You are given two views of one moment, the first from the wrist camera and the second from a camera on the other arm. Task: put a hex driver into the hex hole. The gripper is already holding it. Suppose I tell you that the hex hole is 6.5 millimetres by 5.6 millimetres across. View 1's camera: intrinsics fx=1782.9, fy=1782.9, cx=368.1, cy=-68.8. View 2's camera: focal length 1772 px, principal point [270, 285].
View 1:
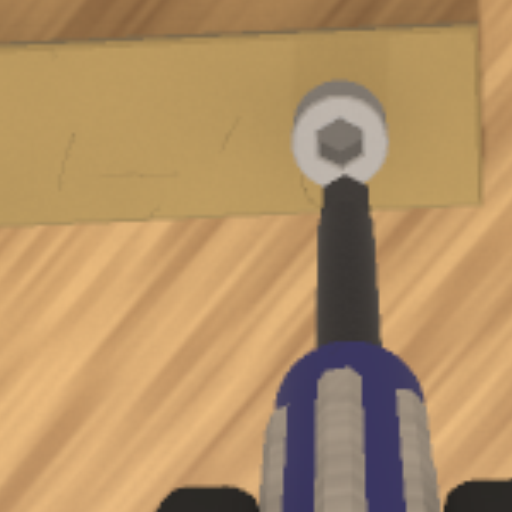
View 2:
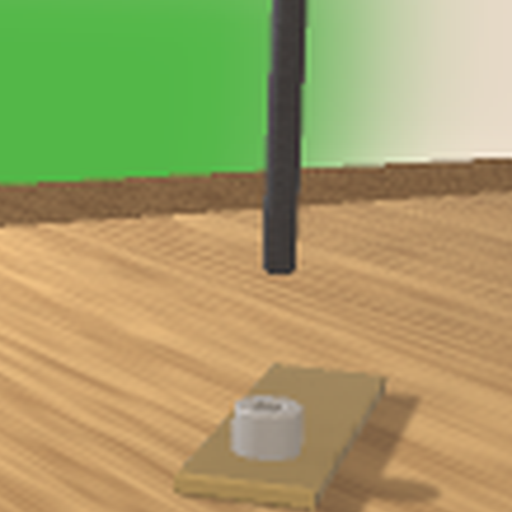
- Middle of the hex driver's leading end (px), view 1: [345, 198]
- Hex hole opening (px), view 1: [340, 142]
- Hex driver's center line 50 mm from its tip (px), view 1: [349, 381]
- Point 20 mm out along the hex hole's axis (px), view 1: [340, 189]
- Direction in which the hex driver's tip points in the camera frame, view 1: [-0.02, -0.17, 0.98]
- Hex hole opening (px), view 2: [269, 405]
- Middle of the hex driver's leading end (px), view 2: [278, 271]
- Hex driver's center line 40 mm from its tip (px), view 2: [287, 45]
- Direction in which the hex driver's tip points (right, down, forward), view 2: [-0.04, 0.98, 0.21]
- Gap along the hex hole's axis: 25 mm
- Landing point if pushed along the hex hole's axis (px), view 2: [270, 406]
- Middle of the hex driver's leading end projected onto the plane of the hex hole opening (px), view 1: [344, 139]
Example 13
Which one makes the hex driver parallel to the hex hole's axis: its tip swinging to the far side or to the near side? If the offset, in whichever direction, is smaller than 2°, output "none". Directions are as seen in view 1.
none
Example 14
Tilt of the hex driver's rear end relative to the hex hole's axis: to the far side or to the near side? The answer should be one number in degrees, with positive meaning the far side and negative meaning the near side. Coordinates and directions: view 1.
1
